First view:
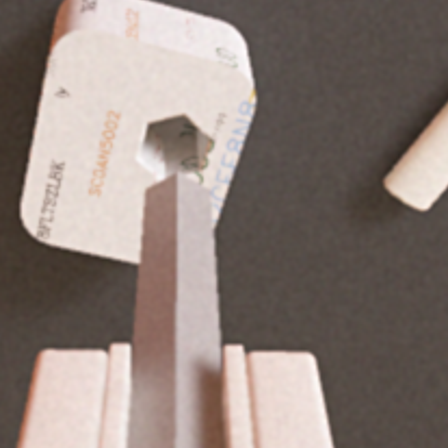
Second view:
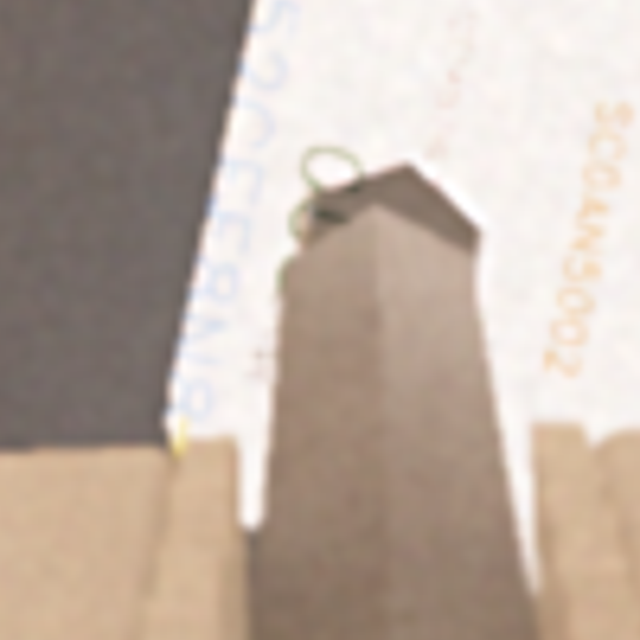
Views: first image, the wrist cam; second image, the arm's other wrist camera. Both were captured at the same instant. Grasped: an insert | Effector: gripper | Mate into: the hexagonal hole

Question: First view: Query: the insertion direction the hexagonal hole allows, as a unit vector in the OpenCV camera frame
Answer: [-0.05, -0.66, 0.75]
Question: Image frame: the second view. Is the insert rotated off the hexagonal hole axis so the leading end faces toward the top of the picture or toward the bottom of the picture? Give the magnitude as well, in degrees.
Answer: up, 6°
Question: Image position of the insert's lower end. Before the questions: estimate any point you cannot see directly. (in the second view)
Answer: [379, 315]
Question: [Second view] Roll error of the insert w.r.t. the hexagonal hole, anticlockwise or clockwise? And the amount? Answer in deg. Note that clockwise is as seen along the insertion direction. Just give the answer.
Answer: anticlockwise, 15°
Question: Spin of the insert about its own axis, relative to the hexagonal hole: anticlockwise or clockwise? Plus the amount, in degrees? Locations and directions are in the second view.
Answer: anticlockwise, 15°
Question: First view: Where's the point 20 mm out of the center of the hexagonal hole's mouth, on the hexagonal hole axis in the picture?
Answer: [176, 200]
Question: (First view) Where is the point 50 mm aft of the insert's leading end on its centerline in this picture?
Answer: [176, 356]
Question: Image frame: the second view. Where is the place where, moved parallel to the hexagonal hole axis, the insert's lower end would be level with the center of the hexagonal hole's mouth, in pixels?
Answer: [387, 267]
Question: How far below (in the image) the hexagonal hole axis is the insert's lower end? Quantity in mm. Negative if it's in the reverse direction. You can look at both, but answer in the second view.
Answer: 0
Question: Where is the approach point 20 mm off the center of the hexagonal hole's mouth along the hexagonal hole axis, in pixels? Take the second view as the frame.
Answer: [382, 305]
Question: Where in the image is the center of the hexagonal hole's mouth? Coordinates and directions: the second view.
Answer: [389, 264]
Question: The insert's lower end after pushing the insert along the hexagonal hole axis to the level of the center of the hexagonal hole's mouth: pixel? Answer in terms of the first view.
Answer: [174, 147]
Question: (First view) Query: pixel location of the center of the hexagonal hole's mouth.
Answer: [173, 148]
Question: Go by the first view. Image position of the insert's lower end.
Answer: [177, 207]
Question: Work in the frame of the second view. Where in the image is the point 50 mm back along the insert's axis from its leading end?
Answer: [391, 601]
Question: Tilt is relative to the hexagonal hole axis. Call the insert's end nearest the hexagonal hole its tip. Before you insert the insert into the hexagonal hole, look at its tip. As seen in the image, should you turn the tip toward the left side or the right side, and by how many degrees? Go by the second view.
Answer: The right side, 2 degrees
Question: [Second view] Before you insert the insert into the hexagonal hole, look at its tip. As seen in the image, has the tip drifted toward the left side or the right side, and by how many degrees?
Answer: The left side, 2 degrees
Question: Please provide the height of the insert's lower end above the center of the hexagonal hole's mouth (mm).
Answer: 23 mm
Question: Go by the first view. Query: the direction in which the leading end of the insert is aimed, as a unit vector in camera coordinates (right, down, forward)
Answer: [-0.02, -0.57, 0.82]
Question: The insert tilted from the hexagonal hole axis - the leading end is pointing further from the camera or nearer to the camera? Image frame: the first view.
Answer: further
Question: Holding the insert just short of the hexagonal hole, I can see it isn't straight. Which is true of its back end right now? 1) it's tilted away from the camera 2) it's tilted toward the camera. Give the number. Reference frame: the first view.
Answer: 2
